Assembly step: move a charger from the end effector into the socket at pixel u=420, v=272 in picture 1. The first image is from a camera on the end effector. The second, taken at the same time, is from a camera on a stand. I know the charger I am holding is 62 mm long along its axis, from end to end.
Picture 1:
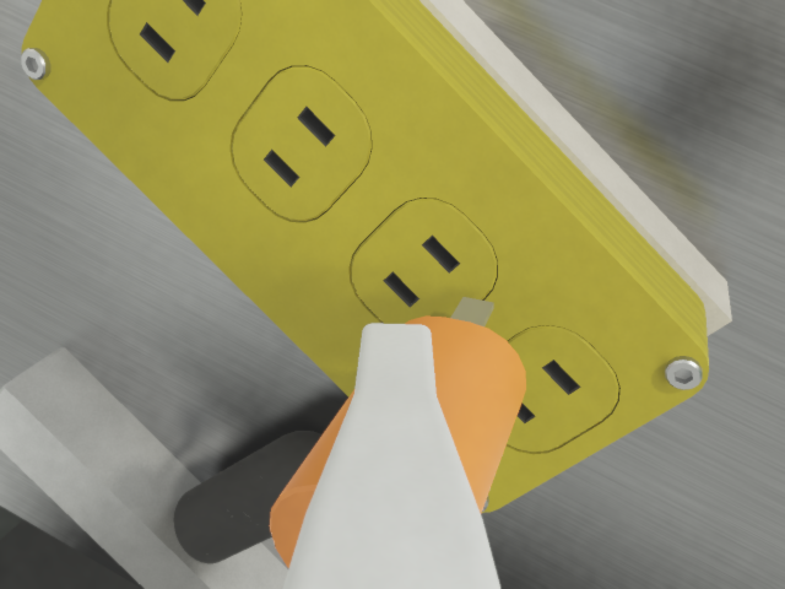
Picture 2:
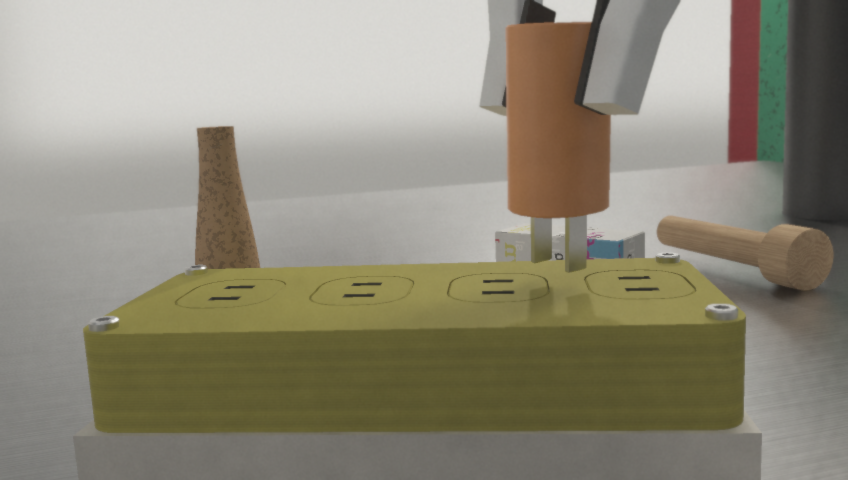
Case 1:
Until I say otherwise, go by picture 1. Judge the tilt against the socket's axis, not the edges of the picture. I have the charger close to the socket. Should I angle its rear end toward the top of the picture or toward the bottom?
Top
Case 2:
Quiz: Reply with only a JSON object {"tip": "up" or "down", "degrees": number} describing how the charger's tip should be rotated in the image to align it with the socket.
{"tip": "down", "degrees": 3}
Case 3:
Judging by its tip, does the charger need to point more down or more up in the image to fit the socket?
down
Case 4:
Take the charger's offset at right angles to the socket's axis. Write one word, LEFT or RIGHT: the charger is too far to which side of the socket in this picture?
RIGHT
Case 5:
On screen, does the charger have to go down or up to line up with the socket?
Up
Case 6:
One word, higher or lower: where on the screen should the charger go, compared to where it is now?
higher
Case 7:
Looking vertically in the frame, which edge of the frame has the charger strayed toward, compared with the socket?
The bottom edge
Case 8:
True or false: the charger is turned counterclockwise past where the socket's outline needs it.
True
